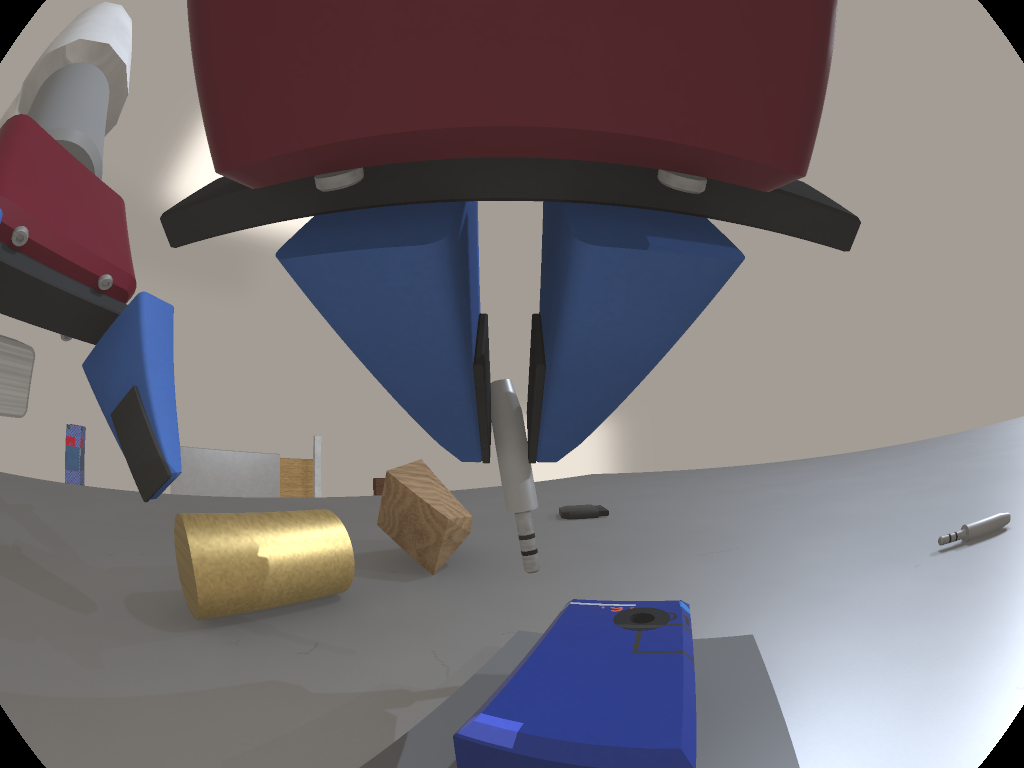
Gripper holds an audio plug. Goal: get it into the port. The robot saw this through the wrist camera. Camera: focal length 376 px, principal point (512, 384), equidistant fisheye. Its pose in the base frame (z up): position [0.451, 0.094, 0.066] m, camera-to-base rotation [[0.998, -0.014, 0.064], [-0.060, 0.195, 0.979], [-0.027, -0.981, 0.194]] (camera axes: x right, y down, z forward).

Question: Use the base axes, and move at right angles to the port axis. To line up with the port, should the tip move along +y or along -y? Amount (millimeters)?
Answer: -y, 25.9 mm

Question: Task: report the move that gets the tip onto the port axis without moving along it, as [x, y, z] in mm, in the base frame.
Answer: [14.3, -25.9, 0.0]

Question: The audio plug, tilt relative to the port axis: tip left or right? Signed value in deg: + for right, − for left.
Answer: 8

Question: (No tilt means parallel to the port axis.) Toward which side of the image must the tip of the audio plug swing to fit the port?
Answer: Left

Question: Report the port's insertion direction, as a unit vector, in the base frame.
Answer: [0.00, 0.00, -1.00]

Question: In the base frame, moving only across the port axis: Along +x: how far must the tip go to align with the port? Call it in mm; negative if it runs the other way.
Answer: 14.3

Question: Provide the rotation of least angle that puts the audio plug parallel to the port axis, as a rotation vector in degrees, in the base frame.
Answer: [1, 8, 0]

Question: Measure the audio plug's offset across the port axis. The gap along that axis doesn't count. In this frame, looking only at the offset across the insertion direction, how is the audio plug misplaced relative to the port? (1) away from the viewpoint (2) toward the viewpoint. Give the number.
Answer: 1

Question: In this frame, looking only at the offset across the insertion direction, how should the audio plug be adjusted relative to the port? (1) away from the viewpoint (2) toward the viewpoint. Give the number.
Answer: 2

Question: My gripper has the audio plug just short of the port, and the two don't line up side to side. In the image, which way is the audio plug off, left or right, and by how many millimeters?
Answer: Left, 19.9 mm

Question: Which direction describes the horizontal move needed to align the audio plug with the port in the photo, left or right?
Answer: Right

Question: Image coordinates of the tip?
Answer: (532, 571)

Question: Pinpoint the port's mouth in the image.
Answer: (641, 618)

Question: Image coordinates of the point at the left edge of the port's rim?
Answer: (629, 619)

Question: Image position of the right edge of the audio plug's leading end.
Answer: (538, 570)

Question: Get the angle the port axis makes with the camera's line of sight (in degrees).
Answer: 65 degrees

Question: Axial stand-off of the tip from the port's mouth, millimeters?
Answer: 2.0 mm

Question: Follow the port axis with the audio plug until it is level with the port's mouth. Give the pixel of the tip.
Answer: (532, 579)

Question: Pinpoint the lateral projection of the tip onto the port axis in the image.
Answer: (642, 607)
